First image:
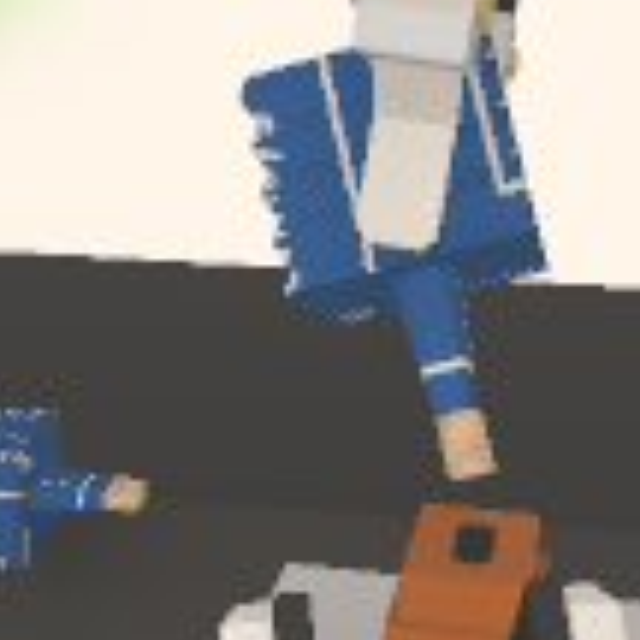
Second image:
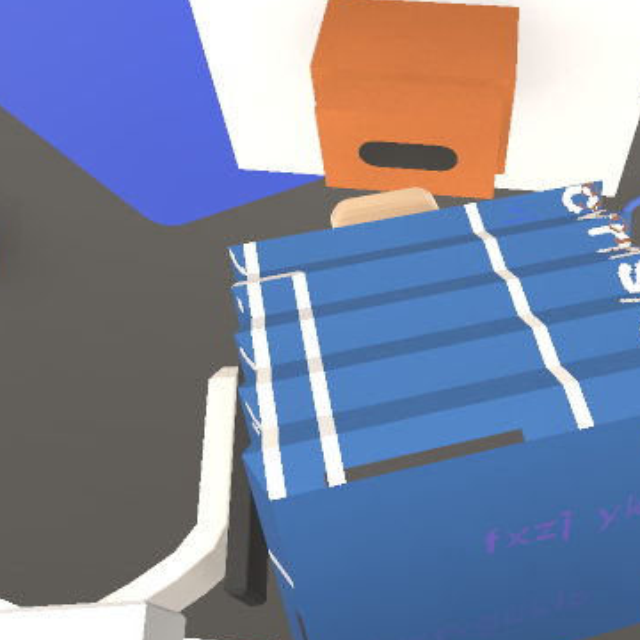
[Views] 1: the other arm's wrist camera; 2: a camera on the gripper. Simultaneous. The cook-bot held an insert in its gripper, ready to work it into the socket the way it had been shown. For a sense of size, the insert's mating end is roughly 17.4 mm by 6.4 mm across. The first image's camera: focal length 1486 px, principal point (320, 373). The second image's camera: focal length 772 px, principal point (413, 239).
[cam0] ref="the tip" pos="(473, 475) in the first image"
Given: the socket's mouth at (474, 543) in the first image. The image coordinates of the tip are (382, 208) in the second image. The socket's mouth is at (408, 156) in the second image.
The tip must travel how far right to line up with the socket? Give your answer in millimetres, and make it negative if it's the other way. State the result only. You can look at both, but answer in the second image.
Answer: 3.0
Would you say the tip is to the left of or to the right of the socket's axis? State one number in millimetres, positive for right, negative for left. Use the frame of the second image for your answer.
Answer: -3.0
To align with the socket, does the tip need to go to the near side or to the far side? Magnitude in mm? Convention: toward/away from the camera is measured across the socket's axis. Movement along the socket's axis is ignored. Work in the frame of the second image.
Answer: far side, 0.5 mm
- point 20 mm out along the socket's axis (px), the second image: (394, 248)
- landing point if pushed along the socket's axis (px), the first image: (467, 549)
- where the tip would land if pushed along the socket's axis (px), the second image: (391, 151)
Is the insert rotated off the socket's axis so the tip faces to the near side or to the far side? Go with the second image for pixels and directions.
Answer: far side
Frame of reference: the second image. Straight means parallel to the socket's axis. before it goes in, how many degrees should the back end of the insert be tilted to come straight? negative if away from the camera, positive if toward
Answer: -22°
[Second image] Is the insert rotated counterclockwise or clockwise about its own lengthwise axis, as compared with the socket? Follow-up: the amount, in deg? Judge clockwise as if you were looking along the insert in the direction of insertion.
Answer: counterclockwise, 1°
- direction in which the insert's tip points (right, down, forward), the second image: [-0.23, -0.55, 0.80]
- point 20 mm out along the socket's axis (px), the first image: (483, 427)
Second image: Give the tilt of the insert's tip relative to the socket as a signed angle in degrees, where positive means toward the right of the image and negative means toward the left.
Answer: -16°
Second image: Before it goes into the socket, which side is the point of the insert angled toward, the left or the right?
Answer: It's angled toward the left.
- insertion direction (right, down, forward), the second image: [0.11, -0.81, 0.58]
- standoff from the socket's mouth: 12.7 mm
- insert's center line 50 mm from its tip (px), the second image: (468, 436)
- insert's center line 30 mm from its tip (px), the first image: (429, 294)
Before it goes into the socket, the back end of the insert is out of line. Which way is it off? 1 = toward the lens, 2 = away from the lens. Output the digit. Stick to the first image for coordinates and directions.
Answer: 2
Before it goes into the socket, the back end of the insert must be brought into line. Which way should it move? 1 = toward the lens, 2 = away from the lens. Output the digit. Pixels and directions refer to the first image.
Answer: 1
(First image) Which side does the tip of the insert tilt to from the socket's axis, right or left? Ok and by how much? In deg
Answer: right, 18°
